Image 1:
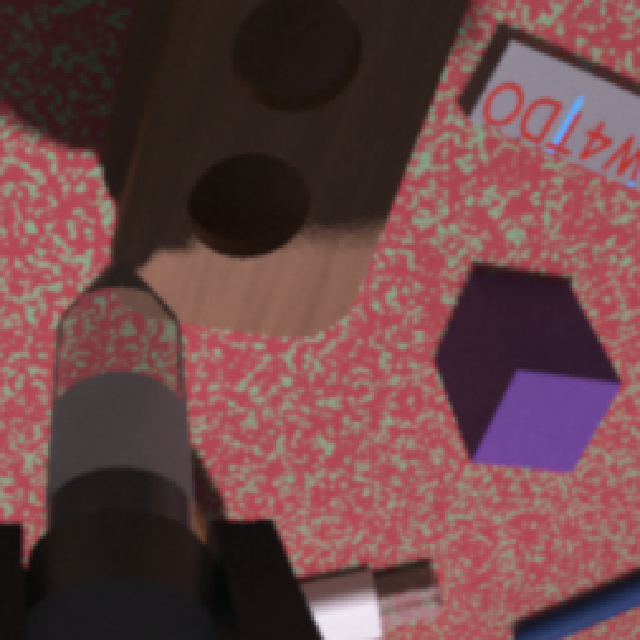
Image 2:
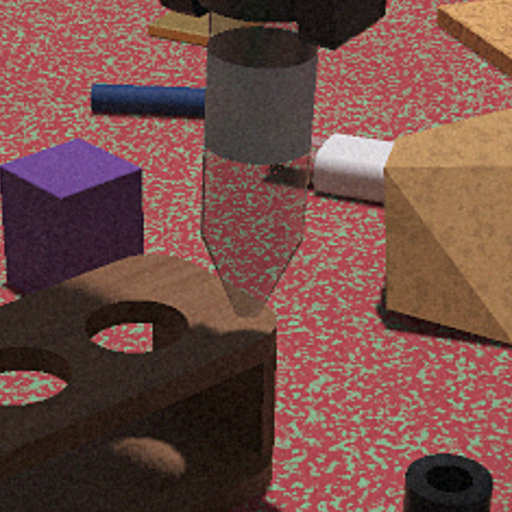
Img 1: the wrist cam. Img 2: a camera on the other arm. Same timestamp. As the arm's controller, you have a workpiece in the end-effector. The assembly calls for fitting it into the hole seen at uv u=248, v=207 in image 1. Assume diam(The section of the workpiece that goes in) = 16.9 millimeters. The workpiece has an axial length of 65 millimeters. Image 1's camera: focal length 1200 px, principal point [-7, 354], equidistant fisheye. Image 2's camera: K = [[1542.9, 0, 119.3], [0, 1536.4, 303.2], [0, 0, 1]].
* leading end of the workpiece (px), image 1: [118, 272]
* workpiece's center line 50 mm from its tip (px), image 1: [119, 534]
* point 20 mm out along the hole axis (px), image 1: [269, 289]
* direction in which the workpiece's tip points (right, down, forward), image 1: [0.08, -0.64, 0.77]
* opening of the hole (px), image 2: [136, 325]
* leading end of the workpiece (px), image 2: [247, 311]
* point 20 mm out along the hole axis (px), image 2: [134, 224]
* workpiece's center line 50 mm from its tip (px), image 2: [263, 32]
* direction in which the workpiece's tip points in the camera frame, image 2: [-0.01, 0.85, 0.52]
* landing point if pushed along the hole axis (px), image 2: [246, 346]
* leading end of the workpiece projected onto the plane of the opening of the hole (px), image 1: [115, 245]

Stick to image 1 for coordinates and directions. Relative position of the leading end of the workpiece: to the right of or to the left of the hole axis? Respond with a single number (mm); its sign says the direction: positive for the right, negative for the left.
-20.2

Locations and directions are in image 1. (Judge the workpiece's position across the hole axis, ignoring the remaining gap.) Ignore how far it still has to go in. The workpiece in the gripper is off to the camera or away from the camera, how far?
Away from the camera, 2.6 mm.

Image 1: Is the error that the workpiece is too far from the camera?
Yes

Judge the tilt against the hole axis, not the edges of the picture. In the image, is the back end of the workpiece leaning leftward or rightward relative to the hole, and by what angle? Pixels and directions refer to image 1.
Leftward, 2°

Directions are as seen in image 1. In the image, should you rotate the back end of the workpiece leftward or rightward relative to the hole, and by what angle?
Rightward, 2°

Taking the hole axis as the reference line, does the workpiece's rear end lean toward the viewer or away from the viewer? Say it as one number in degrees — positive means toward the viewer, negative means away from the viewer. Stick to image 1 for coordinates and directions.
1
